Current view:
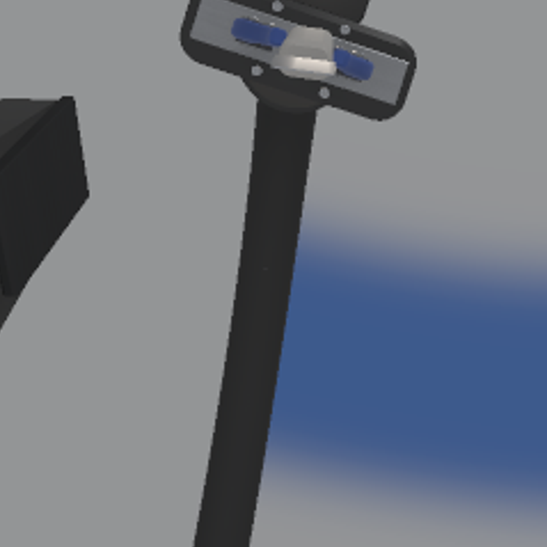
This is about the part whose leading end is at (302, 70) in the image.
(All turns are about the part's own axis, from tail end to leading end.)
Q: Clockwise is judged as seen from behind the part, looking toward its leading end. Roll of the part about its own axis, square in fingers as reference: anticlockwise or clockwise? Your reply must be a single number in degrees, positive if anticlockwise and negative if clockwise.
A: -11
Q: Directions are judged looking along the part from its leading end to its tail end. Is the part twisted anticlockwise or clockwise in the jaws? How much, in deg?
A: anticlockwise, 11°
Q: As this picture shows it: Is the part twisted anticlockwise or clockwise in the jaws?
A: anticlockwise
